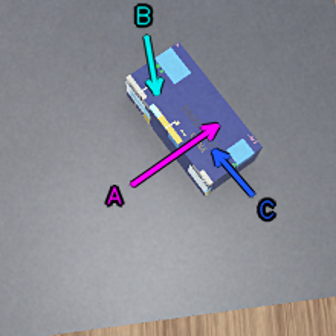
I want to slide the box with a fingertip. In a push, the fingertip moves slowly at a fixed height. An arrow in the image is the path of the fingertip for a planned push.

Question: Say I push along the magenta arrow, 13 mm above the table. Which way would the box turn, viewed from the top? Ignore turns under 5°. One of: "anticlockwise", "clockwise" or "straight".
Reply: anticlockwise
